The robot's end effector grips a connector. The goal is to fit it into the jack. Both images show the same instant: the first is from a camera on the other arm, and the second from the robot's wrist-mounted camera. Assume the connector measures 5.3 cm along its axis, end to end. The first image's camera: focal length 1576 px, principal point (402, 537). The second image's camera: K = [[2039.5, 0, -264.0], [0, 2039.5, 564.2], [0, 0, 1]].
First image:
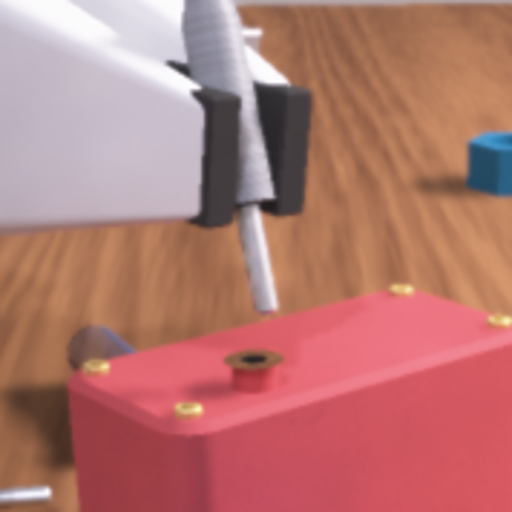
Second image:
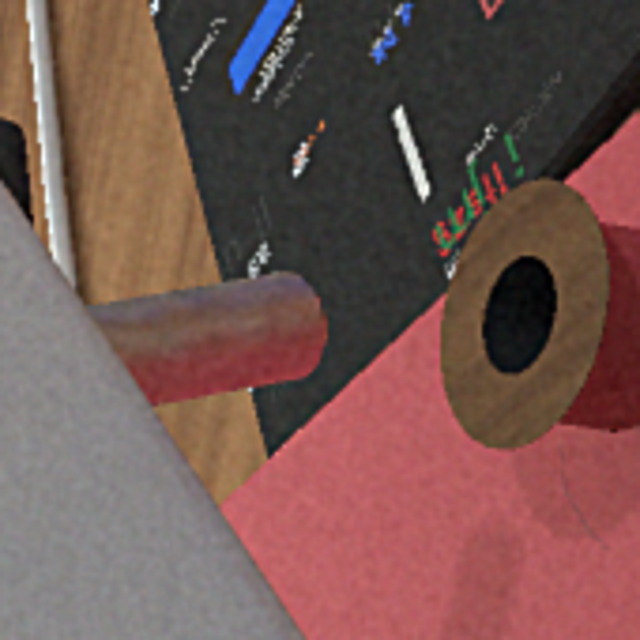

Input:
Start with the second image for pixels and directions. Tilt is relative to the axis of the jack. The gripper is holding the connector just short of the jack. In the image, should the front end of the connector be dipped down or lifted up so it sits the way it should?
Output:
down
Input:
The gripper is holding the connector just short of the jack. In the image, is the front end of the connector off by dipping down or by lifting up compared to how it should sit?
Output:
up
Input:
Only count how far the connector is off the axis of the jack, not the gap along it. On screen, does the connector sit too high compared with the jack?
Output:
No
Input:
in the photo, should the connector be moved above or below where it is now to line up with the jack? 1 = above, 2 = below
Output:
1
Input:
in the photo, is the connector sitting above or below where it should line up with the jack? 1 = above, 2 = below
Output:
2
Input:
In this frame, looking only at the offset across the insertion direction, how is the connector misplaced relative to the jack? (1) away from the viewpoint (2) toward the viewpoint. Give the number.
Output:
1
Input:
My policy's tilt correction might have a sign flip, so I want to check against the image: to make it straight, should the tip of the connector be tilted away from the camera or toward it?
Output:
The tip should be tilted toward the camera.
